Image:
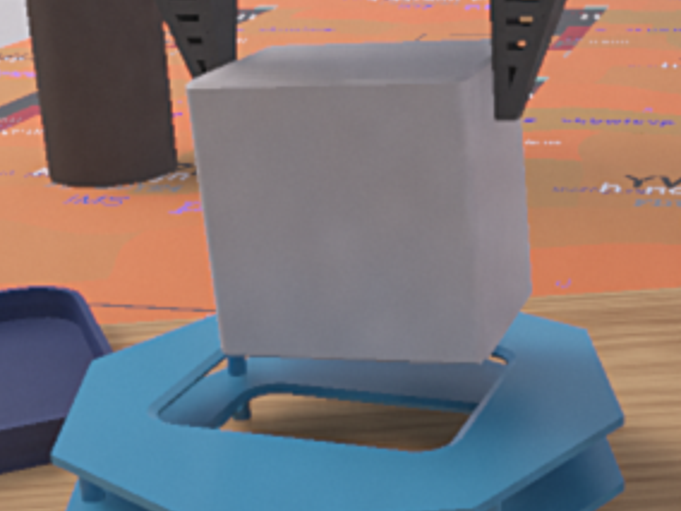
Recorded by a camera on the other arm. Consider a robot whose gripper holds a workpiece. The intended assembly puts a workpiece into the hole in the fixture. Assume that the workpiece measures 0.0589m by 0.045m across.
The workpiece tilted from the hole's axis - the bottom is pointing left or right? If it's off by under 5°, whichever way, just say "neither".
neither
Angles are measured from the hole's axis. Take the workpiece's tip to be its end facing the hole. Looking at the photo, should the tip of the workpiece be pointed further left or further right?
It should be pointed further left.
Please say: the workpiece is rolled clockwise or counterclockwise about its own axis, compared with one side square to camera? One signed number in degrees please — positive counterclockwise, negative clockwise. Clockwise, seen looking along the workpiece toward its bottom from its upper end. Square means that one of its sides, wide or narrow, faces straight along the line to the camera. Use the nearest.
-21
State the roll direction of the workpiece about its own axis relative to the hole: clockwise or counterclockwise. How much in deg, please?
2° counterclockwise
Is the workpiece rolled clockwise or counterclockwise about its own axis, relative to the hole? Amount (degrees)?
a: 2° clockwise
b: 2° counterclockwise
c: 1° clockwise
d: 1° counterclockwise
b
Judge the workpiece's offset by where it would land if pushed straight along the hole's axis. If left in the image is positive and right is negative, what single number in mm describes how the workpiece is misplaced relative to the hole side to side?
-10.6 mm
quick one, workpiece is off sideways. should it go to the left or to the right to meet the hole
to the left
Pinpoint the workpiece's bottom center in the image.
(382, 323)
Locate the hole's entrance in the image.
(337, 382)
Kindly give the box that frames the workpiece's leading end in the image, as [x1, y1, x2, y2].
[222, 288, 530, 365]
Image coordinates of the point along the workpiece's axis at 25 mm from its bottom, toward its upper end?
(371, 214)
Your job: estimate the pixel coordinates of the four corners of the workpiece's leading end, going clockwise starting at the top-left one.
(222, 355), (299, 288), (530, 293), (481, 365)
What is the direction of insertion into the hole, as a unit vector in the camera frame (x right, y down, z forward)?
[0.04, 0.94, 0.33]
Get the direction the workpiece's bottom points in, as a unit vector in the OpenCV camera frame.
[0.08, 0.95, 0.31]
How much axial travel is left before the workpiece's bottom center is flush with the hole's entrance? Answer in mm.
11.5 mm
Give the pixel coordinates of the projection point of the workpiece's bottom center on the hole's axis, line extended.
(334, 333)
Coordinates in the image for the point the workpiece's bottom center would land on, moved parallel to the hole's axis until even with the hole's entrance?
(385, 371)
